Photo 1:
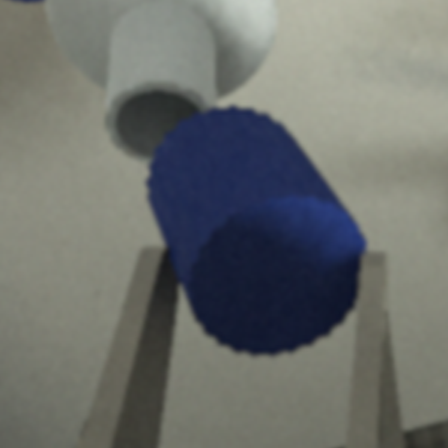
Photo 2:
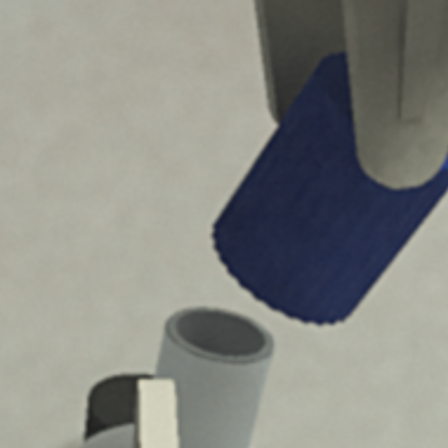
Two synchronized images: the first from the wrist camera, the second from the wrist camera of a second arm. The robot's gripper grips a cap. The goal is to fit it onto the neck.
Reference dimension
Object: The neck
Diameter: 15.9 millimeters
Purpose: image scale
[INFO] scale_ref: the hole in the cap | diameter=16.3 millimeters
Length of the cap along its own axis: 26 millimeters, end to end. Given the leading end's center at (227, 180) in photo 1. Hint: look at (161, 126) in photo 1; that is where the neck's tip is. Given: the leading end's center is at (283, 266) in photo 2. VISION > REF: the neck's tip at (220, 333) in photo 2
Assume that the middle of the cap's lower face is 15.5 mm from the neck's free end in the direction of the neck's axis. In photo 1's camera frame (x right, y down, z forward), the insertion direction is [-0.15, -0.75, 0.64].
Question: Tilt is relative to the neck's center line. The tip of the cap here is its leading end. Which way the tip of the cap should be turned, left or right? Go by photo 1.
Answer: It should be turned to the right.
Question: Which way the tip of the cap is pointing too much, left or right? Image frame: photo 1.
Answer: It points too much to the left.
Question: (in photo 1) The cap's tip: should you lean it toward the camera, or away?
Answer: toward
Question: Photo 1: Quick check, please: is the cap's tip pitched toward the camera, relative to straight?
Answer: No
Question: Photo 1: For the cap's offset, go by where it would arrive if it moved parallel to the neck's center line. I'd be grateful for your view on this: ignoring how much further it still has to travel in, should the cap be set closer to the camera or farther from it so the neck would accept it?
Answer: farther
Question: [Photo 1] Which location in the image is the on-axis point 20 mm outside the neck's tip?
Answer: (158, 222)
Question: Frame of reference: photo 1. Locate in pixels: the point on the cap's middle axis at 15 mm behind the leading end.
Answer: (256, 233)
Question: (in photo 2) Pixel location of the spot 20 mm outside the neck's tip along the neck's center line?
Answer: (251, 203)
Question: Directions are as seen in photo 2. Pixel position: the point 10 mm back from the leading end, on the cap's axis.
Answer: (324, 209)
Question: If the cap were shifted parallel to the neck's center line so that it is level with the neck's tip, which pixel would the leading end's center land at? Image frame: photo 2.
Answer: (257, 367)
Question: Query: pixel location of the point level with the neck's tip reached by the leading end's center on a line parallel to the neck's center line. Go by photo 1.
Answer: (224, 108)
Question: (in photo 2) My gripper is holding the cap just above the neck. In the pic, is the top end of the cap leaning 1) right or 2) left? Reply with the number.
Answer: 1
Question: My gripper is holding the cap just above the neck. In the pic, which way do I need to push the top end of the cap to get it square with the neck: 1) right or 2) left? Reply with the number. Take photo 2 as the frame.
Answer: 2
